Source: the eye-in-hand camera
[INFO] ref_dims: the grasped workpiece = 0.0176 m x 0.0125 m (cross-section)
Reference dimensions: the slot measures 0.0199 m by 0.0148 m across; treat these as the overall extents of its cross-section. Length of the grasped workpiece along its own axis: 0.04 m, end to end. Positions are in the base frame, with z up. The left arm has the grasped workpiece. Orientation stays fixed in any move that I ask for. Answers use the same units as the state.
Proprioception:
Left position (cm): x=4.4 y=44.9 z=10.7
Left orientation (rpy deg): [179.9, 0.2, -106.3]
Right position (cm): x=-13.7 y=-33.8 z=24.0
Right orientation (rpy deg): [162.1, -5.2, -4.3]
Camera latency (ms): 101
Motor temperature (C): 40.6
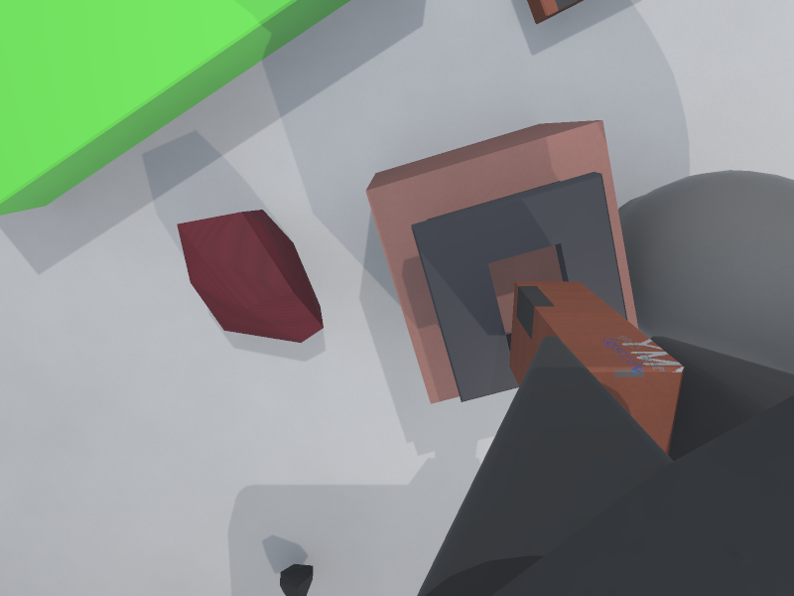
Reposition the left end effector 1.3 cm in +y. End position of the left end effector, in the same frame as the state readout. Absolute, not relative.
x=4.4 y=46.2 z=10.7

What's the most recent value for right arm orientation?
[162.1, -5.2, -4.3]
